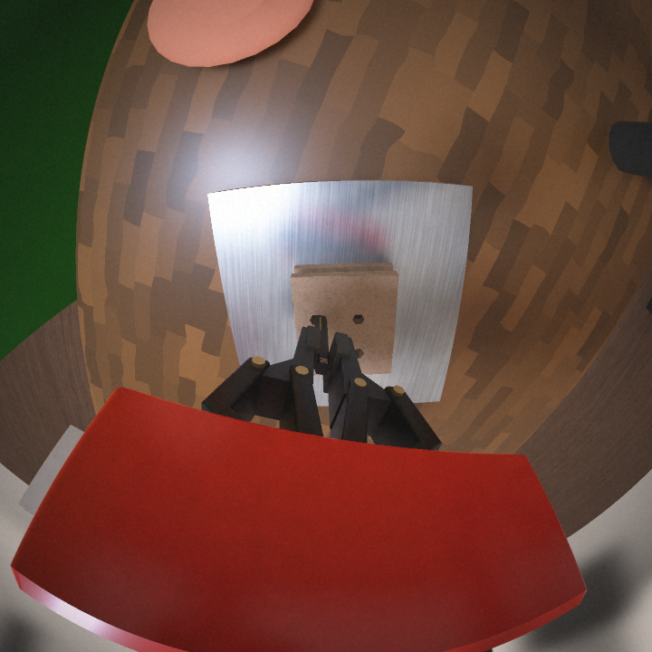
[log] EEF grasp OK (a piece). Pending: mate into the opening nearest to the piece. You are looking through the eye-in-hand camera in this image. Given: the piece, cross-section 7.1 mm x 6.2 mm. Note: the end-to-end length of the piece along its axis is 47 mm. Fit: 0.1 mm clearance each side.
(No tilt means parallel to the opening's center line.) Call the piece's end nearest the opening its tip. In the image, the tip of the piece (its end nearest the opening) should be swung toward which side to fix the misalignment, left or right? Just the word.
right

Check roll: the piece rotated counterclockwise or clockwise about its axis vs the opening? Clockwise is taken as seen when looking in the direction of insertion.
clockwise

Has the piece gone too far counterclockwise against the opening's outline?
No

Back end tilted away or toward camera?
toward

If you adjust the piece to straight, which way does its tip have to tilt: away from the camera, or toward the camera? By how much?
Toward the camera, 3 degrees

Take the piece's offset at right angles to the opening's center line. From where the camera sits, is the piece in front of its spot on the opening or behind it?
in front

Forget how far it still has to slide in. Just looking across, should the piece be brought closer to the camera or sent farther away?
farther away

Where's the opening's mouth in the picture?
(316, 320)

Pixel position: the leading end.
(321, 320)

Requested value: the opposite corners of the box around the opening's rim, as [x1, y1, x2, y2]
[310, 315, 322, 325]

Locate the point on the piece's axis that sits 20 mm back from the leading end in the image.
(321, 337)

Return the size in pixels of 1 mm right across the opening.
1.8

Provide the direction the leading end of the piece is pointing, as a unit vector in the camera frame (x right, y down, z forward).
[-0.01, -0.46, 0.89]

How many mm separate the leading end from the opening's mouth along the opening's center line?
1.8 mm

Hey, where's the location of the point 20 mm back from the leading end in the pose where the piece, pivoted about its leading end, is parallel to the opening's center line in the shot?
(319, 339)

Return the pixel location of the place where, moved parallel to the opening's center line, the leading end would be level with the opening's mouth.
(321, 318)
